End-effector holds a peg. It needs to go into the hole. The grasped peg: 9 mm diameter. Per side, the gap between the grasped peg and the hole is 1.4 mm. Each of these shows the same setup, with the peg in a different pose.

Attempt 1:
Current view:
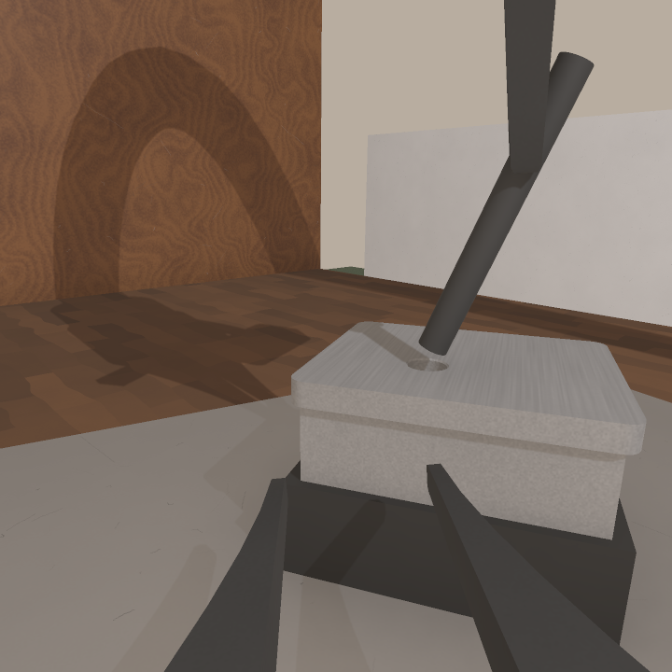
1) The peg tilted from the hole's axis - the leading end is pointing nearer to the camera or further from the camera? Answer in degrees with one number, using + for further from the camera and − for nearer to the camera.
2.4

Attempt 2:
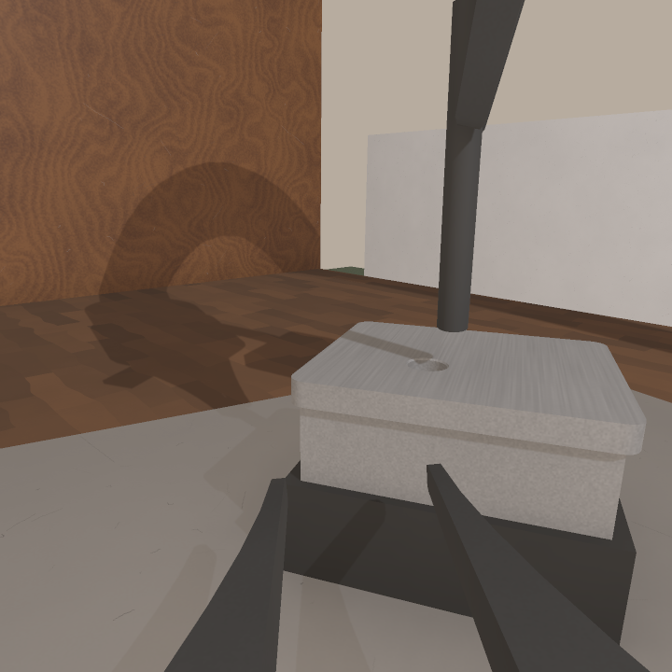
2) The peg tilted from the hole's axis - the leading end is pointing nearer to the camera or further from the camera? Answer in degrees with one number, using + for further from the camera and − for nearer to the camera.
8.0

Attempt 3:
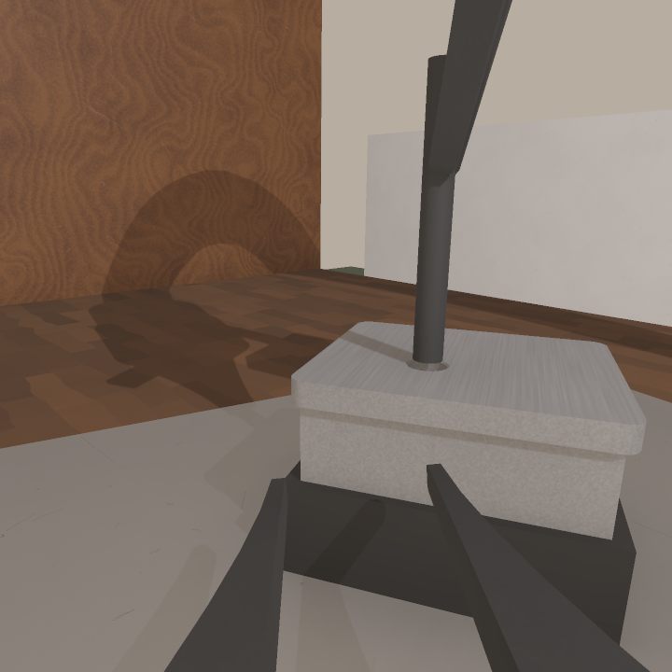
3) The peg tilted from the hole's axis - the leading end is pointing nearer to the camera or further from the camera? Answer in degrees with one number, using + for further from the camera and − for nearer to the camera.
0.0

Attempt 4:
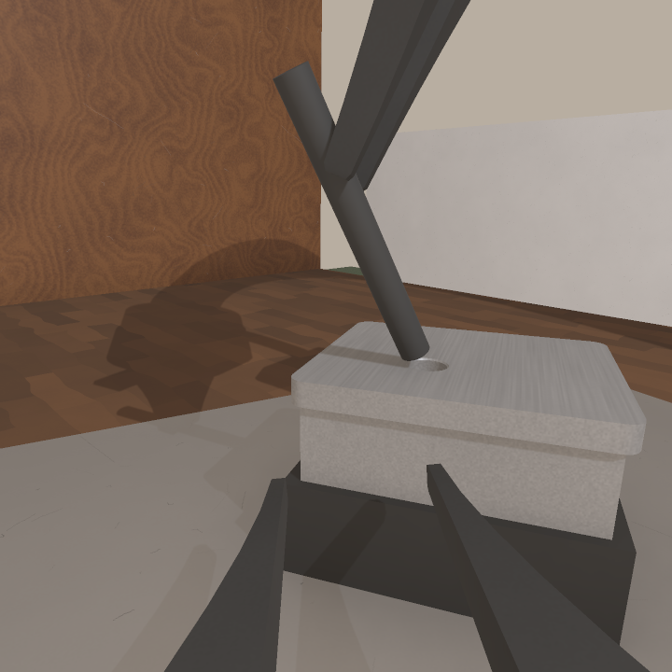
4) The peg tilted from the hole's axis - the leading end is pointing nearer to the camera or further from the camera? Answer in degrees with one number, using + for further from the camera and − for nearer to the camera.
19.0

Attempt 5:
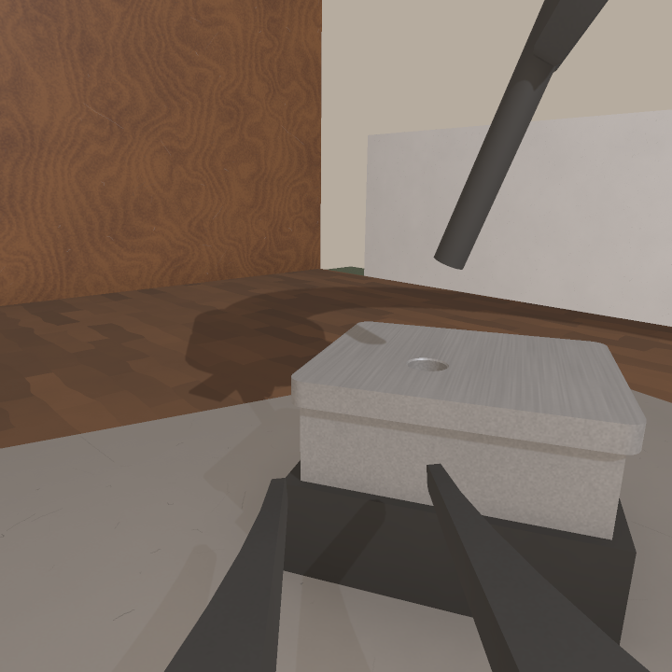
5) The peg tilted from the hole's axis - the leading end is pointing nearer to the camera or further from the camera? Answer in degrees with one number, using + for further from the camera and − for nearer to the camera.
5.2

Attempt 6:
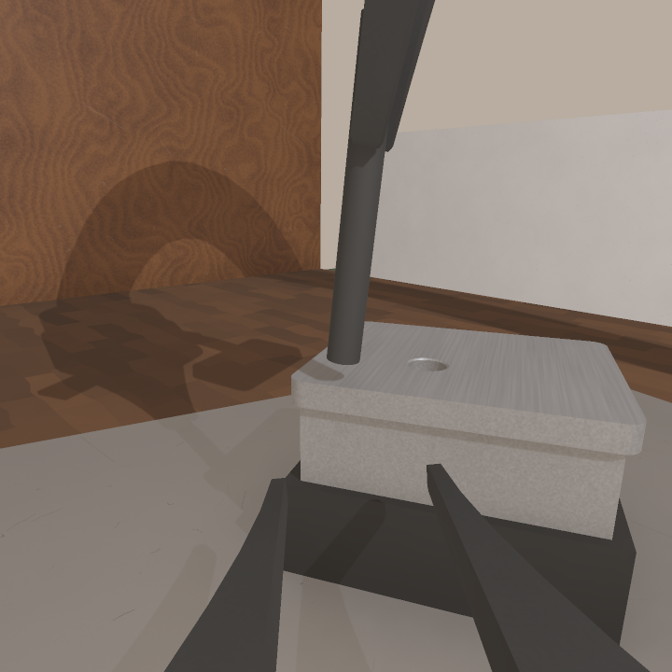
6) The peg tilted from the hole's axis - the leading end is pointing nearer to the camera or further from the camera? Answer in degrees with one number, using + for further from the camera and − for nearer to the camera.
2.2
